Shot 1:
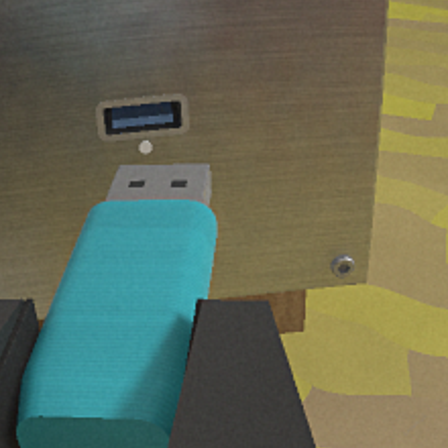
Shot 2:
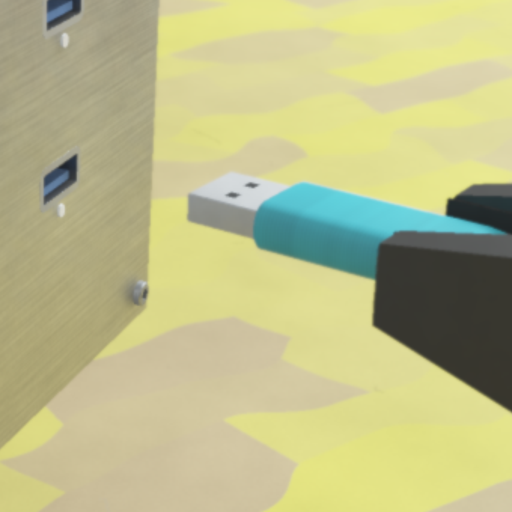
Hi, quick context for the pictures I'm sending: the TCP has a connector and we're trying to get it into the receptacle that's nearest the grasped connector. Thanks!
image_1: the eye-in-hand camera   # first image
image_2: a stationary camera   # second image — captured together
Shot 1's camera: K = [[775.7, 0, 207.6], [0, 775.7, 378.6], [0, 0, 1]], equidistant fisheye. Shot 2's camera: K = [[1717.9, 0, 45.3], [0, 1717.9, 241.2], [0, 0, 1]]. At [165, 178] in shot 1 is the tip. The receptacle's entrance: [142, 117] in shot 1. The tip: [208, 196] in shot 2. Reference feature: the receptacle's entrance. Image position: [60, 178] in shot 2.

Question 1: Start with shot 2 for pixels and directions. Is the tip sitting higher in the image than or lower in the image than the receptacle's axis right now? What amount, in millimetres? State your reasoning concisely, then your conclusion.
Tip at [208, 196], receptacle at [60, 178]
Gap along the axis ≈ 23.4 mm
Pushed straight in, it lands at [65, 171]
Its miss has a component of 8.3 px up in the image
Scale that way ≈ 6.55 px/mm
Offset = 8.3 / 6.55 = 1.3 mm
Answer: higher, 1.3 mm
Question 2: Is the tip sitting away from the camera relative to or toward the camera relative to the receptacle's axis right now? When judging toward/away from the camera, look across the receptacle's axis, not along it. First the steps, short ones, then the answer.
Shot 2: tip at [208, 196], receptacle at [60, 178]
Shot 1: tip at [165, 178], receptacle at [142, 117]
Let g be the gap along the axis, d the offset away from shot 2's camera, and s the offset downward in shot 2
s ≈ -1.3 mm
In shot 2 it looks 22.0 mm out along the axis: 0.92 g + 0.39 d = 22.0
In shot 1 it looks 1.7 mm across the axis (right is positive): 0.91 d - 0.42 s = 1.7
Solving: g = 23.4 mm, d = 1.3 mm
Answer: away
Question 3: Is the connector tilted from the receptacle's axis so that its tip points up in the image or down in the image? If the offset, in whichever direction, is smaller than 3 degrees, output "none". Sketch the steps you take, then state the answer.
Tip at [208, 196]
20 mm back along its center line: [328, 227]
If it were straight, that would be at [340, 218]
The difference has a component of 10.1 px down in the image
At about 7.03 px/mm, that's 10.1 / 7.03 = 1.4 mm
Its rear end leans asin(1.4 / 20) = 4° that way, so its tip points up in the image
Answer: up
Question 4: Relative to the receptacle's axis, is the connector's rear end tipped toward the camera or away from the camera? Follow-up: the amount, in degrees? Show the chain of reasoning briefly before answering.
If it were straight, the connector would be seen about 72° from end-on
It's seen about 61° from end-on
Its rear end leans 72 - 61 = 11° toward the camera, so its tip points away from the camera
Answer: toward, 11 degrees
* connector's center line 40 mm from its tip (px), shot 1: [108, 384]
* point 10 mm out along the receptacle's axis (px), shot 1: [146, 143]
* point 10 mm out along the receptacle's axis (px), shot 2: [120, 189]
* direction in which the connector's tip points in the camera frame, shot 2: [-0.79, -0.23, 0.56]
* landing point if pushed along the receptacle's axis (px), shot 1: [152, 112]
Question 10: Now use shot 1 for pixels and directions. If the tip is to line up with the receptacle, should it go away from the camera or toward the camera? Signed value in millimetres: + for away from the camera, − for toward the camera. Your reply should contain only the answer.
0.6
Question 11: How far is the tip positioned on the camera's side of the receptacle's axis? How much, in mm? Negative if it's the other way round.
0.6
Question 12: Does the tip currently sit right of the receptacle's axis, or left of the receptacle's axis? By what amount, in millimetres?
right, 1.7 mm
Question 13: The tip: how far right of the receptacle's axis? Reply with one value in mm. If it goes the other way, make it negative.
1.7
